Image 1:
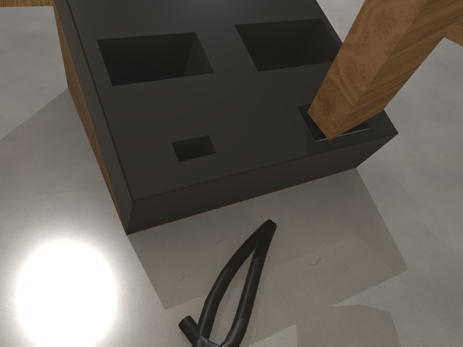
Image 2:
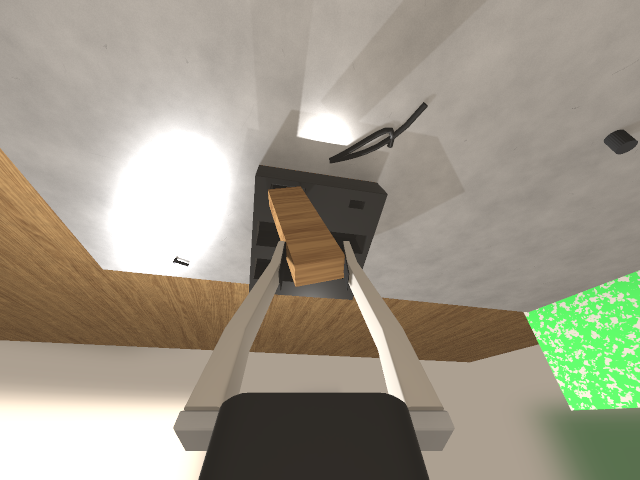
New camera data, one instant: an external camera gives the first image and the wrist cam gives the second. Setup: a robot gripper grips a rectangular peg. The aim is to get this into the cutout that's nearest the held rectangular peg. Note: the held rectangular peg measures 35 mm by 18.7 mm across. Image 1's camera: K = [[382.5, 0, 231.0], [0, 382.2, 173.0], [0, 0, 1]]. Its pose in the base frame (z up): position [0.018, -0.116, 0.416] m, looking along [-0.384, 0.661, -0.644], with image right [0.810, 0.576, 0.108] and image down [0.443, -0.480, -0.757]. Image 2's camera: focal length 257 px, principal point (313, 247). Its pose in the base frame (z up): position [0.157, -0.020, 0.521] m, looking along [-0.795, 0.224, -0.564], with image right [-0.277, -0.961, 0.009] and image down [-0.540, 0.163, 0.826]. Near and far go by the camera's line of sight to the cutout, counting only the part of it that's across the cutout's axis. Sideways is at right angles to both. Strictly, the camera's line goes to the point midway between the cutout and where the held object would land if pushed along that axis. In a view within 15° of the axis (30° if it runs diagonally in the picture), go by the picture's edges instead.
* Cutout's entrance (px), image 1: (334, 117)
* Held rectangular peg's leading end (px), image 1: (344, 112)
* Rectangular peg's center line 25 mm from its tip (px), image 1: (365, 82)
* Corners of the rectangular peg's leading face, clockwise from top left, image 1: (307, 112), (358, 85), (381, 112), (329, 140)
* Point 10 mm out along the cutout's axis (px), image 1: (345, 106)
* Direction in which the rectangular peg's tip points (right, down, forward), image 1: [-0.10, 0.40, 0.91]
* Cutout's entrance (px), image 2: (287, 195)
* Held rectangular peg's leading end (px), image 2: (284, 196)
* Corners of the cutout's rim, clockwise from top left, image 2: (271, 184), (305, 189), (302, 205), (270, 201)
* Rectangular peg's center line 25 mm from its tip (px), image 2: (289, 206)
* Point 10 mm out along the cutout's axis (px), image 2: (287, 198)
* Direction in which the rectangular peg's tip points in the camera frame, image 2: [-0.27, -0.55, 0.79]
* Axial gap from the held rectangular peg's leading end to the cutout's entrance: 5.0 mm
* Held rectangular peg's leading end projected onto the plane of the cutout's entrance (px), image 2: (284, 194)
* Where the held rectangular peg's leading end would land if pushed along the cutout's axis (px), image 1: (339, 117)

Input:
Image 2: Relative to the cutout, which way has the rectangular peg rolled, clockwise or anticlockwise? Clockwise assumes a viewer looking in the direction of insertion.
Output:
Anticlockwise

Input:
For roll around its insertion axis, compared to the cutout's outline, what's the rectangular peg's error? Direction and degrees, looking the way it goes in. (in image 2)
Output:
Counterclockwise 9.8°

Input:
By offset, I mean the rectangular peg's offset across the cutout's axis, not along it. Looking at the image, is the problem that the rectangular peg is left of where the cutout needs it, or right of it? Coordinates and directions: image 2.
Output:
It's left of it.

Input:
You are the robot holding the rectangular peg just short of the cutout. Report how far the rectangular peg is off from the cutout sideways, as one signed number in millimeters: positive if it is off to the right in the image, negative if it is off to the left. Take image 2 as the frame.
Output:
-2.8 mm

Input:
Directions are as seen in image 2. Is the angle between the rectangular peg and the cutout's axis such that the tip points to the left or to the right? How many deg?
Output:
11.1 deg left

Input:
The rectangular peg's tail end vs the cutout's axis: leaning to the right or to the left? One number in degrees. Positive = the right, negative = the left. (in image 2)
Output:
11.1

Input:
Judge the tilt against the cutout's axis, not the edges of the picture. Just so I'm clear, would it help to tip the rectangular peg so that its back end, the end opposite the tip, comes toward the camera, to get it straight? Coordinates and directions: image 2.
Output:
Yes

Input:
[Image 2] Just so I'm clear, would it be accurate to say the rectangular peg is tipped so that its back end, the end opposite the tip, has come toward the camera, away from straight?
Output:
No

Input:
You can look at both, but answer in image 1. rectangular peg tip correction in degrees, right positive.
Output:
-5.8

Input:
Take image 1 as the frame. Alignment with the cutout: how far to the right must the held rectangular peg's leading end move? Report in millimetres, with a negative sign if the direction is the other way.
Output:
-1.7

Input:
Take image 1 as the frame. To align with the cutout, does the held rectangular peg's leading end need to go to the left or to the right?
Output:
Left
